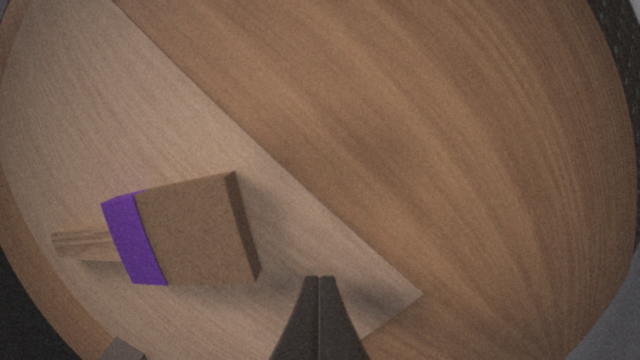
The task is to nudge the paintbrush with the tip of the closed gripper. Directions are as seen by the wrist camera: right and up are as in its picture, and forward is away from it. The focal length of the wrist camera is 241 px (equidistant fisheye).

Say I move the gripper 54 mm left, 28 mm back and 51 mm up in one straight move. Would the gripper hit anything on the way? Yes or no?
No

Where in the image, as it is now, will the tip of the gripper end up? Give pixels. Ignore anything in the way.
(149, 154)
